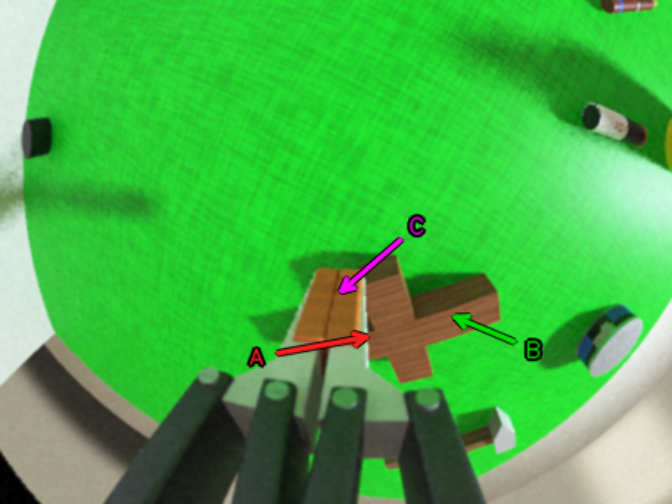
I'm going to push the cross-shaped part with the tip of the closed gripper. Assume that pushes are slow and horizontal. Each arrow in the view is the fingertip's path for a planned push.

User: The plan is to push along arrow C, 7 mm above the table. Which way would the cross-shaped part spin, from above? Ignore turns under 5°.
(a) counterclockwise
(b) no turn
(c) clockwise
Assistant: a
